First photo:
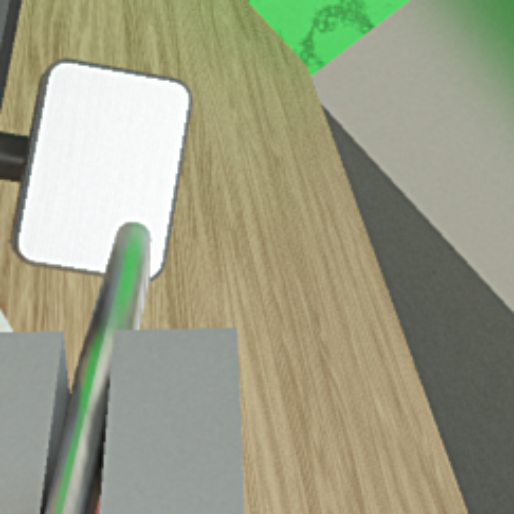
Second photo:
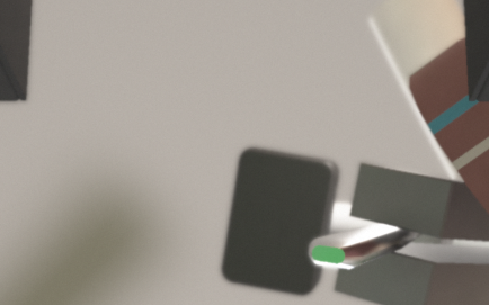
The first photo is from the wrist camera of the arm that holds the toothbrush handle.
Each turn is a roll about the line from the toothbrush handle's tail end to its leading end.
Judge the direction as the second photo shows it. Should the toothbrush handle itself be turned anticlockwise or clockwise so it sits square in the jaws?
clockwise
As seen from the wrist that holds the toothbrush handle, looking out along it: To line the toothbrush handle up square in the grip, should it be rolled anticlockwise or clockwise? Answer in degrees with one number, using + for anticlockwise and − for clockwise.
5
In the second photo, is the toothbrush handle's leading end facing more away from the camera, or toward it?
toward
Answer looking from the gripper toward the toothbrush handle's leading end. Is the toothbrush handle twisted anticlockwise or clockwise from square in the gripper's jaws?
clockwise
